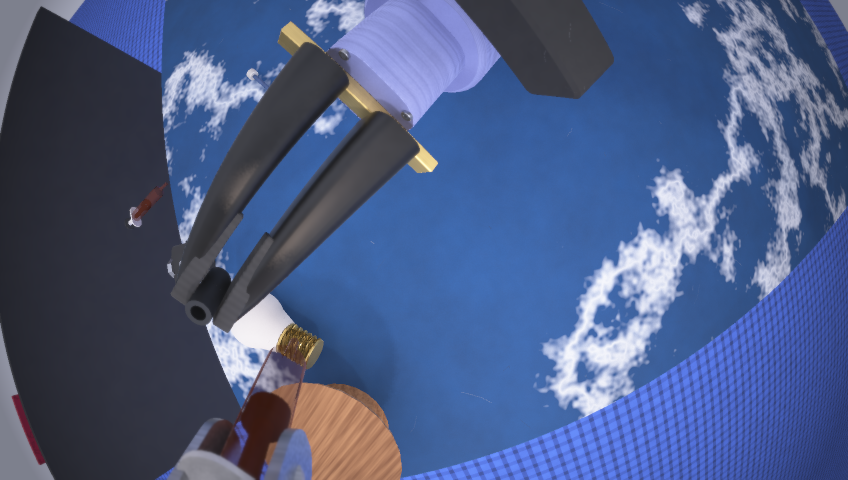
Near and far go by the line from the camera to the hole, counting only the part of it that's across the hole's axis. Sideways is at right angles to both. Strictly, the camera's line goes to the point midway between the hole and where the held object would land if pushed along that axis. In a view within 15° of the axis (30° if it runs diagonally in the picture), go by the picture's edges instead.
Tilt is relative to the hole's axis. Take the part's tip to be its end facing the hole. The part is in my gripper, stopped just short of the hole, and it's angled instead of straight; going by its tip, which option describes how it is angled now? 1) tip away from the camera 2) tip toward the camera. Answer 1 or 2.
1
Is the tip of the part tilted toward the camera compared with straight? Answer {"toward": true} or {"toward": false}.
{"toward": false}
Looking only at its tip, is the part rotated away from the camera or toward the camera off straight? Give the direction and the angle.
Away from the camera, 12°
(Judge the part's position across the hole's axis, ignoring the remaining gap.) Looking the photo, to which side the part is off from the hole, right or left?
Right
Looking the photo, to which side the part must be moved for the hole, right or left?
Left
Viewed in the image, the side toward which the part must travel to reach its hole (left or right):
Left
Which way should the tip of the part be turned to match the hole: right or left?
Left
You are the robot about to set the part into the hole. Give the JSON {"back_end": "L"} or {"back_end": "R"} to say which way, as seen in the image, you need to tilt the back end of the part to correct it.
{"back_end": "R"}
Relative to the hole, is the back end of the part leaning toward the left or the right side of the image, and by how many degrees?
Toward the left side, 8 degrees
